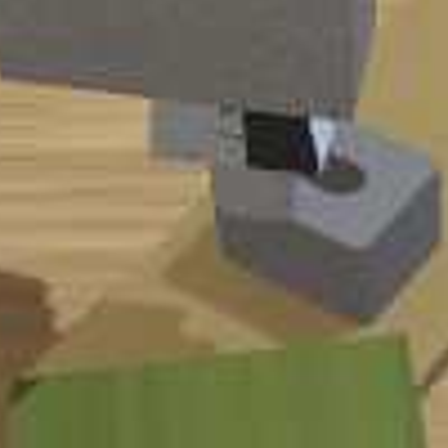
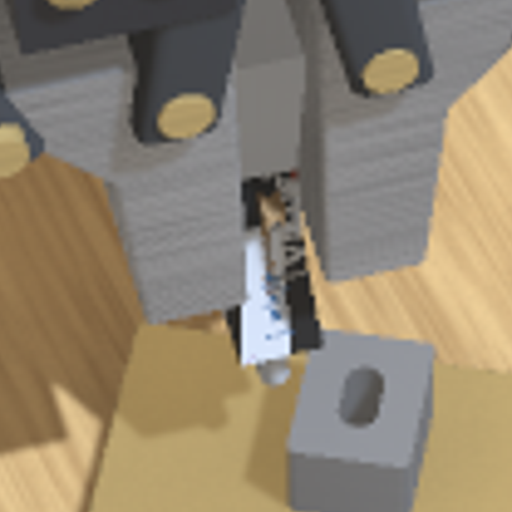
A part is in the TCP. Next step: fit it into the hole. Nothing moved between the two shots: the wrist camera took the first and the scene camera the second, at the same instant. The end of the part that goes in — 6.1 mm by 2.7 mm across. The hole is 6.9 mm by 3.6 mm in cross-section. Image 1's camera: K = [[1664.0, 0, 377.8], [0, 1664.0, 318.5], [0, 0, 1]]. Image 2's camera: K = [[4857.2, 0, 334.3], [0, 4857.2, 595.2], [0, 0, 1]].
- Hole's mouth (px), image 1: (325, 169)
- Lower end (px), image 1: (256, 204)
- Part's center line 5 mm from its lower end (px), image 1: (250, 155)
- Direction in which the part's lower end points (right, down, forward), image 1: [0.03, 0.63, 0.78]
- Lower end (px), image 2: (269, 360)
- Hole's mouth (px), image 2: (361, 397)
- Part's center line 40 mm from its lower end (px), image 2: (249, 62)
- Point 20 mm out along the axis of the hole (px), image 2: (361, 252)
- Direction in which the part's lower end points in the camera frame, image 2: [0.03, 0.58, 0.82]
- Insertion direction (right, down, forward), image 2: [0.01, 0.59, 0.81]
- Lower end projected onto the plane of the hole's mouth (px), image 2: (270, 385)
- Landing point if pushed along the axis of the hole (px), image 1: (260, 237)
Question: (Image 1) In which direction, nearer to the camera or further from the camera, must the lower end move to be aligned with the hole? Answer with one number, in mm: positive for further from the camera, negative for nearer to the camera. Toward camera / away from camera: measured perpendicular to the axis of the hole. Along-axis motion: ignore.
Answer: +6.4
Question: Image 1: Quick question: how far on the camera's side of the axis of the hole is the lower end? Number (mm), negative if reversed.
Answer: +6.4
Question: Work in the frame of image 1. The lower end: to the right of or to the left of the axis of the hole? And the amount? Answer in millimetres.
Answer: Left, 5.3 mm
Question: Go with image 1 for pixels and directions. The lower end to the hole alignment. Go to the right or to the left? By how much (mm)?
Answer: Right, 5.3 mm
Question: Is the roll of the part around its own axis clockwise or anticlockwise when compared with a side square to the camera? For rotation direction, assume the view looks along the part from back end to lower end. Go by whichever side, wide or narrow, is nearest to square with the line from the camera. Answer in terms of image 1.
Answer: Clockwise
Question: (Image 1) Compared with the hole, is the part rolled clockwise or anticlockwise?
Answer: Anticlockwise
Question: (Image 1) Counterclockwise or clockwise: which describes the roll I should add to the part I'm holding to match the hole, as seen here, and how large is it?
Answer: Clockwise, 25.3°.
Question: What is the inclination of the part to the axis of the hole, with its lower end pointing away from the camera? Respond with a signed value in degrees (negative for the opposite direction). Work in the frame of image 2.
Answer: +0.8
